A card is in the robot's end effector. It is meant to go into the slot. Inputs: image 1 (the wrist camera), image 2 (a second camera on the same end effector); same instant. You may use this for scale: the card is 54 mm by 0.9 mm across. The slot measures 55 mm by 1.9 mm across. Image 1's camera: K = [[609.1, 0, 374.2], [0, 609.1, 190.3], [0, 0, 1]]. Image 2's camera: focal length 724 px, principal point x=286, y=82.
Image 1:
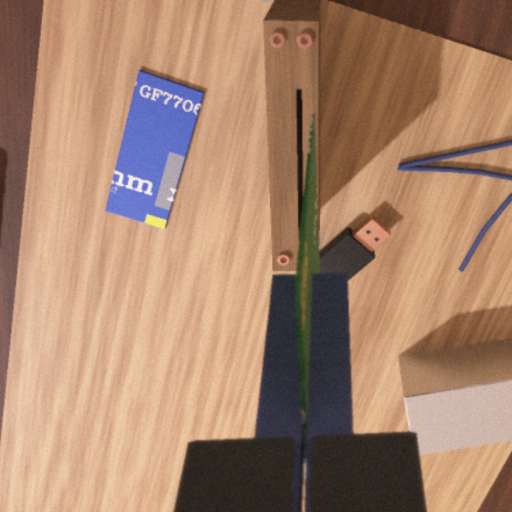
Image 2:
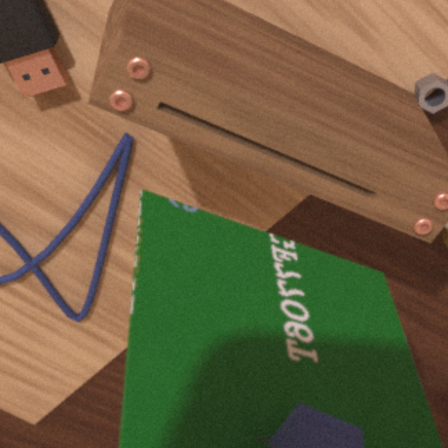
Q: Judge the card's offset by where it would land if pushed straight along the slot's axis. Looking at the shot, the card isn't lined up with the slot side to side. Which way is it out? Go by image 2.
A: Left
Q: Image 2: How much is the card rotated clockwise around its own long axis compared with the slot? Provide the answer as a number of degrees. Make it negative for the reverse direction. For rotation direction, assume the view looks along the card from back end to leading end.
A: -2
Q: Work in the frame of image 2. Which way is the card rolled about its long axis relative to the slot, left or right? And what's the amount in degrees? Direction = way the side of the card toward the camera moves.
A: left, 2 degrees
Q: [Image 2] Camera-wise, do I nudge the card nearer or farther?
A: nearer
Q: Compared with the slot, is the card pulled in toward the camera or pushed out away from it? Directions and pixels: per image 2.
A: Pushed out
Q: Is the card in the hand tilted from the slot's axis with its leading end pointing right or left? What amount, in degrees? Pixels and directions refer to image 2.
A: 0 degrees
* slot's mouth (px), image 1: x=300, y=169
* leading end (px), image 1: x=315, y=197
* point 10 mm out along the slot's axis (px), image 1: x=298, y=181
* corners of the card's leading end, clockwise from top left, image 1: x=311, y=117, x=314, y=117, x=319, y=269, x=316, y=269
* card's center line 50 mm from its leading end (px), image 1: x=310, y=294
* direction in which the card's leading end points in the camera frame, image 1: [-0.06, -0.43, 0.90]
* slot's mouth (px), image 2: x=272, y=153
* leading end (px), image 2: x=269, y=234
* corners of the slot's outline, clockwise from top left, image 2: x=162, y=102, x=375, y=192, x=370, y=198, x=158, y=109
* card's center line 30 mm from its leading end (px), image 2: x=288, y=357
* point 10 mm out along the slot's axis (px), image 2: x=278, y=180
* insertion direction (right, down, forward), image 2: [-0.12, -0.48, 0.87]
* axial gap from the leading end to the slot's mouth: 21.0 mm
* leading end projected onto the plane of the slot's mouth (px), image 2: x=259, y=172
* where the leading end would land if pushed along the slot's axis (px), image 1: x=317, y=170
